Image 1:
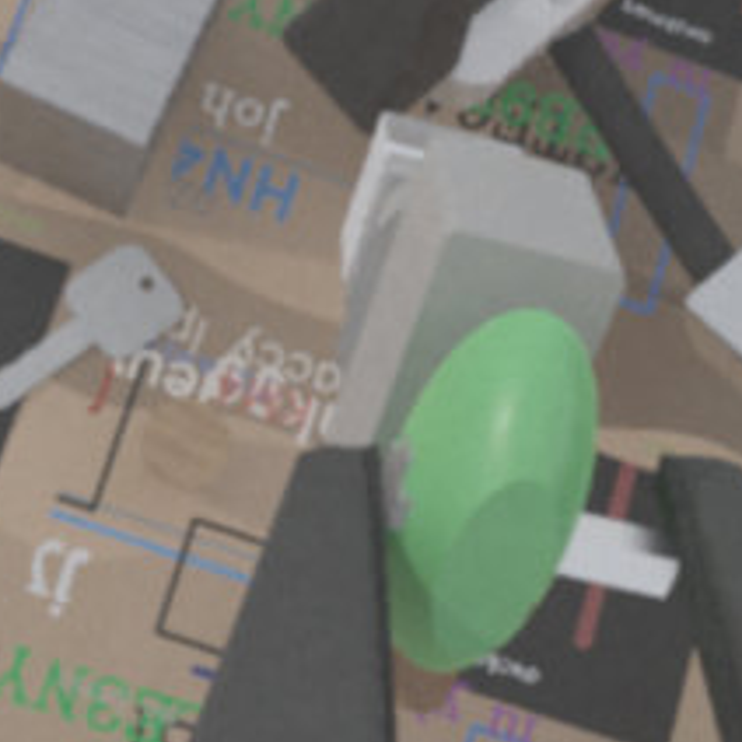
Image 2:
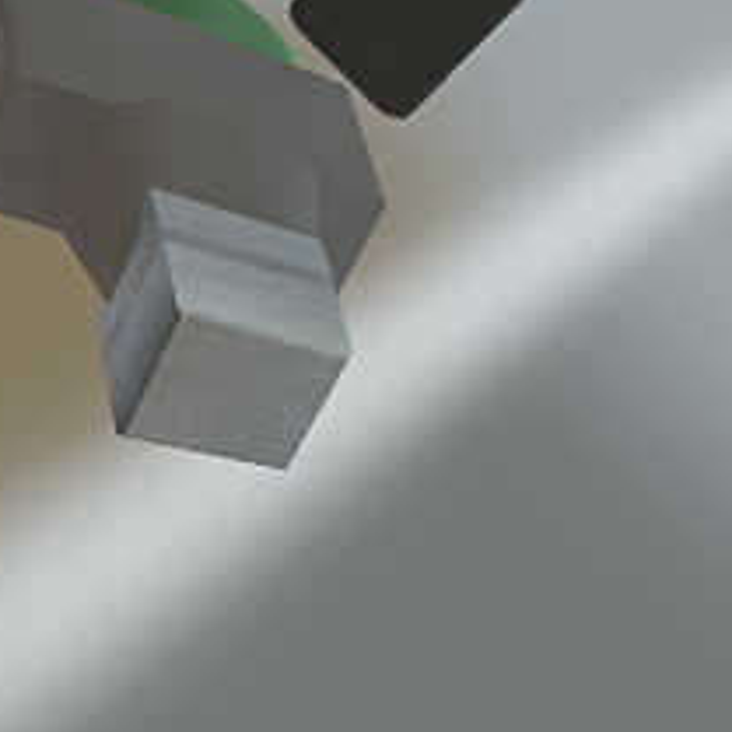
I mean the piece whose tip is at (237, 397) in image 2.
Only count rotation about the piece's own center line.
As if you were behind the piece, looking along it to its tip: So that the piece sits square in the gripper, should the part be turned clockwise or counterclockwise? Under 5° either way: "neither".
counterclockwise
